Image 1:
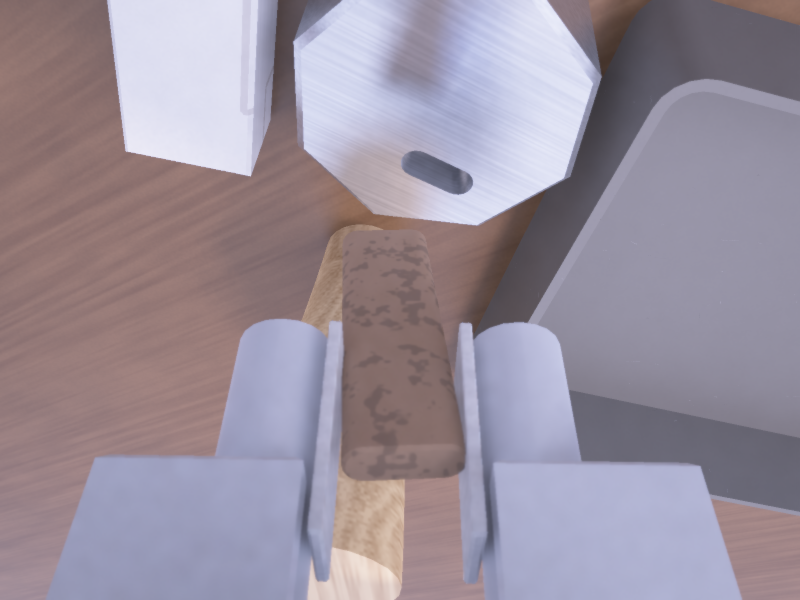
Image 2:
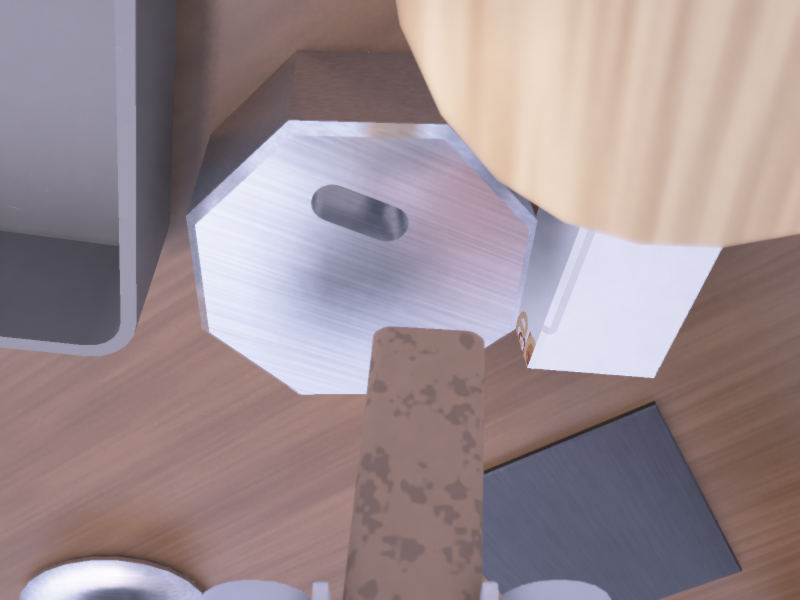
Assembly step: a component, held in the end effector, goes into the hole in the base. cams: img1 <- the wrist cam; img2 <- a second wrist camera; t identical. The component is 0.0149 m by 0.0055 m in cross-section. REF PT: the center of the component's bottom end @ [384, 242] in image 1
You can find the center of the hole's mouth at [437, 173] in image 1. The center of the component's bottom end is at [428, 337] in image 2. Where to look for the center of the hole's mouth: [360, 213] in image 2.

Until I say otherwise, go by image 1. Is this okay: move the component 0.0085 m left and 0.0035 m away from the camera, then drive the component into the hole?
No. That move goes the wrong way. Swing the component's back end 7 degrees left and 17 degrees away from the camera, pivoting on its leading end. Roll it 26 degrees clockwise, as seen from its back end. Move the component 0.0085 m right and 0.0035 m away from the camera. Then guide it straight in.
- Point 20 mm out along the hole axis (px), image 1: [431, 241]
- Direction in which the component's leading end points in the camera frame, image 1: [-0.07, -0.54, 0.84]
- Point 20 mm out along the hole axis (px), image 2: [364, 292]
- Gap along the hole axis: 0.0254 m
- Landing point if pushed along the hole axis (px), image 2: [413, 233]
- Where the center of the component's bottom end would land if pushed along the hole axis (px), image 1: [397, 154]

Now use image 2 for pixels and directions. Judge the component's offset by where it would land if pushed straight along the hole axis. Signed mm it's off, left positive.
-8.0 mm

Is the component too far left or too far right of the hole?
right
